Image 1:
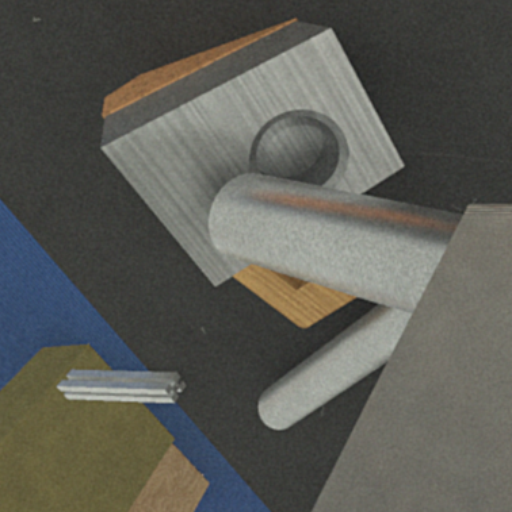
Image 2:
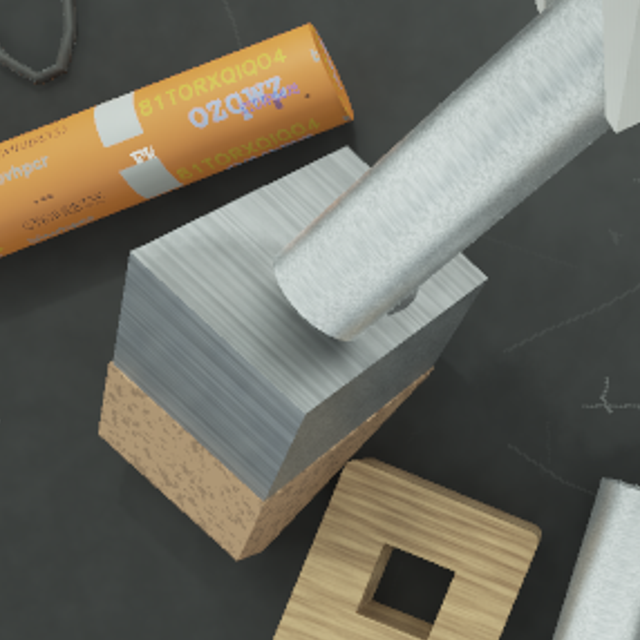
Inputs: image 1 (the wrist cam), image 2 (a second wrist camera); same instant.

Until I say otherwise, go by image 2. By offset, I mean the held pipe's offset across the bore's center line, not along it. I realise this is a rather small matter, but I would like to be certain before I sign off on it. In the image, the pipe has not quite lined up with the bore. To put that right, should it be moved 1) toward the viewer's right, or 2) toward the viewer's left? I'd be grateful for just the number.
1
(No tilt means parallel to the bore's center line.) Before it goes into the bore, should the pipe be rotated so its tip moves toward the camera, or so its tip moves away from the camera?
It should be rotated so its tip moves away from the camera.
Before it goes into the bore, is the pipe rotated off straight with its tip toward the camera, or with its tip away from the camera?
It's rotated with its tip toward the camera.
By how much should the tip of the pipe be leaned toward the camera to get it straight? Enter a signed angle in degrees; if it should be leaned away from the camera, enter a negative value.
-20.7°
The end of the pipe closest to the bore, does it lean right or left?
It leans left.
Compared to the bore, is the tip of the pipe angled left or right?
Left.
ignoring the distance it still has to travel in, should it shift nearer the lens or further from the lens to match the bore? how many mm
further from the lens, 18 mm
